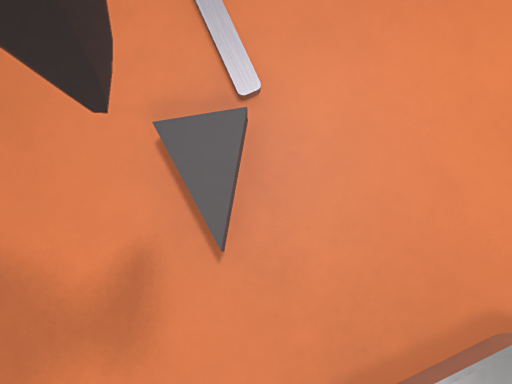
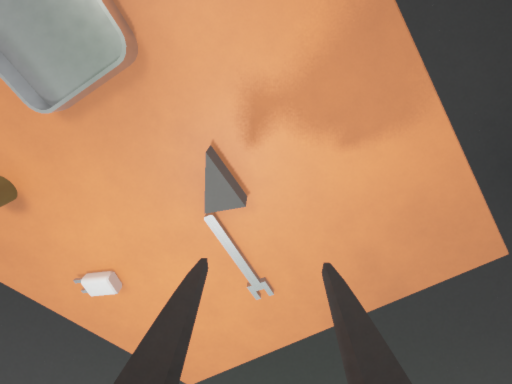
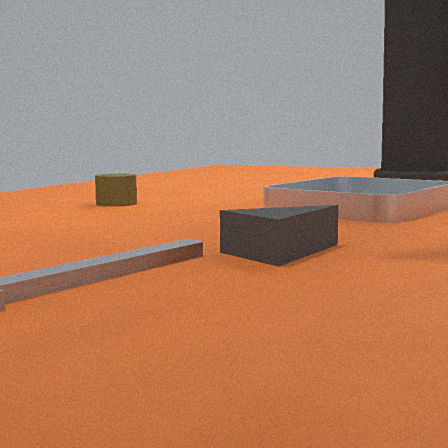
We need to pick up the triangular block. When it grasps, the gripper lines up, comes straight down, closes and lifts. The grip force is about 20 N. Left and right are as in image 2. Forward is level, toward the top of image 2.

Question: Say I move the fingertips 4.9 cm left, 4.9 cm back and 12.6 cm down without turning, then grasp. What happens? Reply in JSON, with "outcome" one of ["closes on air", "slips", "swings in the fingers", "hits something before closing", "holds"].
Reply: {"outcome": "closes on air"}
